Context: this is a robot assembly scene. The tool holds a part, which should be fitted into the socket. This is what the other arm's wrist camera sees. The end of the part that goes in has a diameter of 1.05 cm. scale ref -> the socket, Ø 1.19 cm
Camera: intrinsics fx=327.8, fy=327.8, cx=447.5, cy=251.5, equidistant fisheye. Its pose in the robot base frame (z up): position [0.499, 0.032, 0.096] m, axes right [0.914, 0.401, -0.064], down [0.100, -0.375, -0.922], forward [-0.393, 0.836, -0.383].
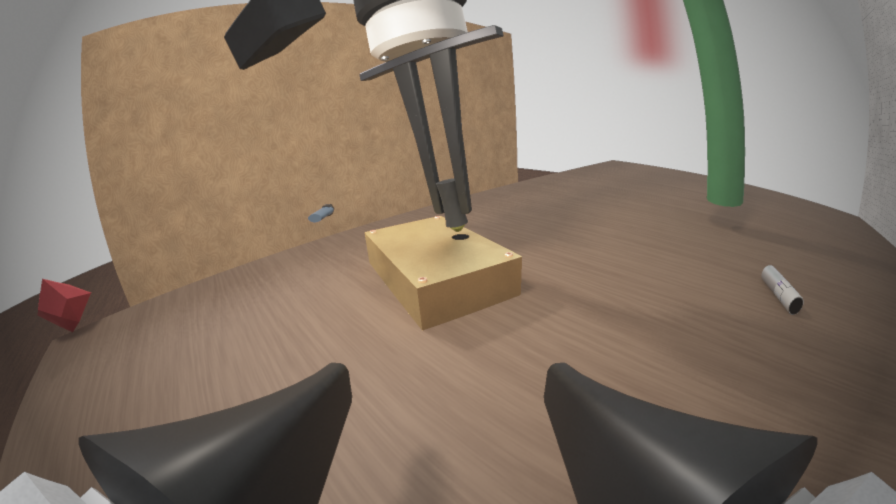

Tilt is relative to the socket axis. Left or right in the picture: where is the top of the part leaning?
Left
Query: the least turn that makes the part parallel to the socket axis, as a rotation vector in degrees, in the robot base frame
[-2, 9, 0]
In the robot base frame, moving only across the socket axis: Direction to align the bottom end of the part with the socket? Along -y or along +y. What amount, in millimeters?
4.9 mm -y
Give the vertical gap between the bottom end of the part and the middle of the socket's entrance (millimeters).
2.4
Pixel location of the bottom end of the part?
(458, 230)
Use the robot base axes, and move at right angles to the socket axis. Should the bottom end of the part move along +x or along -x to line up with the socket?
+x
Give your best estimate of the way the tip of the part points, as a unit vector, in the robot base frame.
[0.15, 0.04, -0.99]
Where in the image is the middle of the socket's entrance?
(460, 236)
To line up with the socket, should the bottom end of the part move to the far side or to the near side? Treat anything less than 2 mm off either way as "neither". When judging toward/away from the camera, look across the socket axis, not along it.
near side
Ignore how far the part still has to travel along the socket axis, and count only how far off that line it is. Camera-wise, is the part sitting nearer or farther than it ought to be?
farther
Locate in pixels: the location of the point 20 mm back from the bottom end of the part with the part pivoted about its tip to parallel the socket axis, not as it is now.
(456, 202)
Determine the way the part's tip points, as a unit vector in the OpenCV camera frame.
[0.21, 0.91, 0.35]
